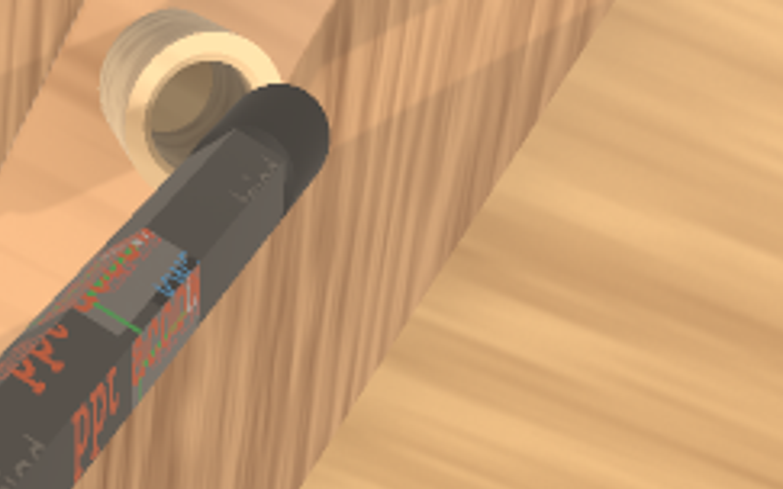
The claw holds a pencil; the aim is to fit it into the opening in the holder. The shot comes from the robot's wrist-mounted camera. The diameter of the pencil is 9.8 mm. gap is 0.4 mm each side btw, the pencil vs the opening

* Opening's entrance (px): (204, 118)
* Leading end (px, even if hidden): (277, 137)
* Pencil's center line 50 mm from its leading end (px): (96, 348)
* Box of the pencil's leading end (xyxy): [234, 92, 321, 182]
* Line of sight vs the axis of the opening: 9°
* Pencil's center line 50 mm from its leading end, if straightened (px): (386, 222)
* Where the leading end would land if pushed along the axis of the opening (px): (247, 114)
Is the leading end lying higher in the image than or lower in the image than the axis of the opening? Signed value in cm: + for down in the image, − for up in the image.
0.0
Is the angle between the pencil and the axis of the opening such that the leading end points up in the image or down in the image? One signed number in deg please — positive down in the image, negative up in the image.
-11
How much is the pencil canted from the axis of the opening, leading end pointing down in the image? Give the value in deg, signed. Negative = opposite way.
-11
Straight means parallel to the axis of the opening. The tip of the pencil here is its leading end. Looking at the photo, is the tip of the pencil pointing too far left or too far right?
It's pointing too far right.
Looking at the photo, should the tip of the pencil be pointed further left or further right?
It should be pointed further left.
